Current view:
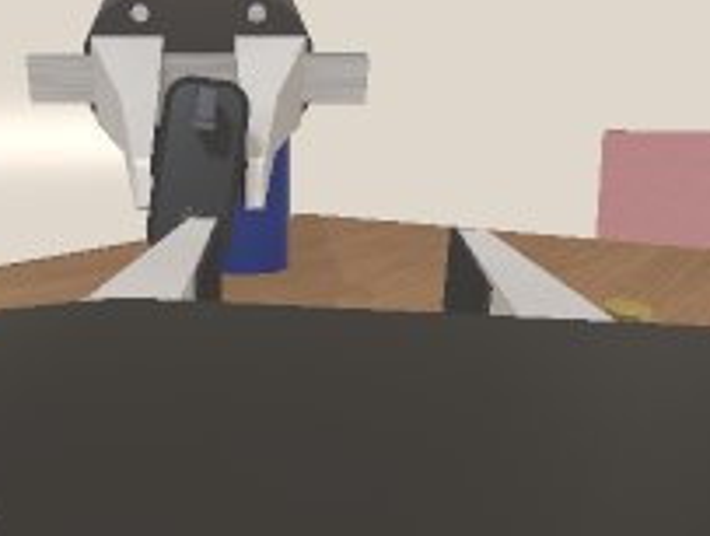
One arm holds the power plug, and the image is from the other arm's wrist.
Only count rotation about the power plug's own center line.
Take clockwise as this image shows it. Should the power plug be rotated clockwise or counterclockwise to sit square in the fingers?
counterclockwise
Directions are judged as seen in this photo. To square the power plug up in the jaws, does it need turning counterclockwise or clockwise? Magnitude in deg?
8° counterclockwise
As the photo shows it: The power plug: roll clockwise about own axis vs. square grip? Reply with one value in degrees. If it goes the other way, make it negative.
+8
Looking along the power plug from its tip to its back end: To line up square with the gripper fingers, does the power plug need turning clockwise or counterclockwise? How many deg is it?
8° counterclockwise
